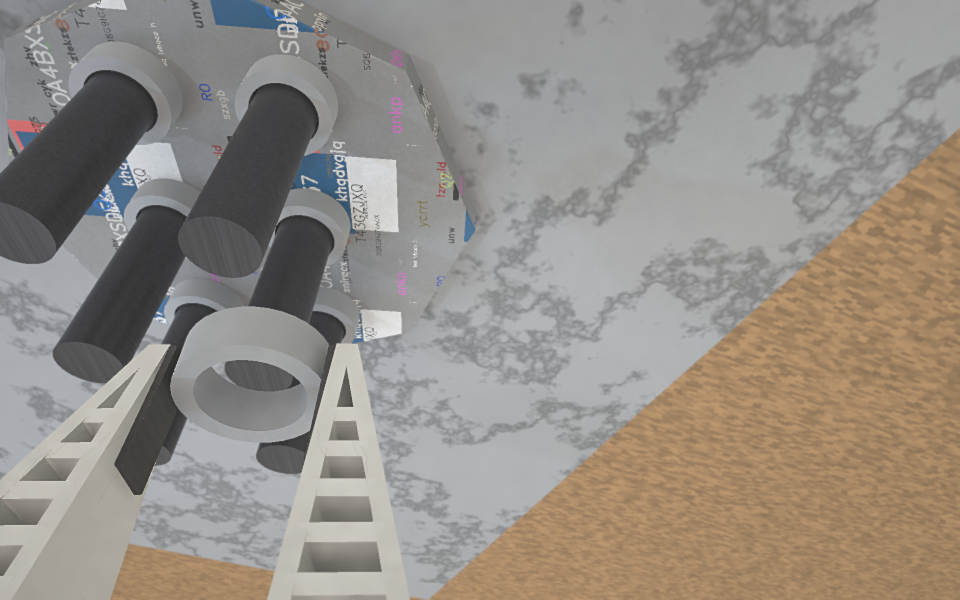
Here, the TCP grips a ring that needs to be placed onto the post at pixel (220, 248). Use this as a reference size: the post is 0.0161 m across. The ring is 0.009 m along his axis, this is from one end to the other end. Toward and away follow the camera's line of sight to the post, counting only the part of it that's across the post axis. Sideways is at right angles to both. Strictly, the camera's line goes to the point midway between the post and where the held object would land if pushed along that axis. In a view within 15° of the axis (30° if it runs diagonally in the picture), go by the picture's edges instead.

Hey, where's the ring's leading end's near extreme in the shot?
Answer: [283, 310]
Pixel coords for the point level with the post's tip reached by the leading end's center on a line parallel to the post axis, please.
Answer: [296, 254]
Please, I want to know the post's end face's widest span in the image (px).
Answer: 88 px
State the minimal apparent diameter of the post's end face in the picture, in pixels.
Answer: 56 px
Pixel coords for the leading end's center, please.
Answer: [261, 357]
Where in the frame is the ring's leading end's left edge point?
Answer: [187, 336]
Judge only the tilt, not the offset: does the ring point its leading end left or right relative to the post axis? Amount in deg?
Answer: left, 3°
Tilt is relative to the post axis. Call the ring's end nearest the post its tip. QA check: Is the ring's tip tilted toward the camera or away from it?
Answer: The tip is tilted 6° away from the camera.
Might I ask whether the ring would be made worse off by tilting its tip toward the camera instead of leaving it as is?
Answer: No
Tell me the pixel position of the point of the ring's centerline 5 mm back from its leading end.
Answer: [255, 380]
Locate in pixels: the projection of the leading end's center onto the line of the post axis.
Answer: [172, 350]
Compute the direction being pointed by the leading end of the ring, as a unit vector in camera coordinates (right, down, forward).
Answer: [-0.07, -0.67, 0.74]
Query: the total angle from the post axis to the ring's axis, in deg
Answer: 7°
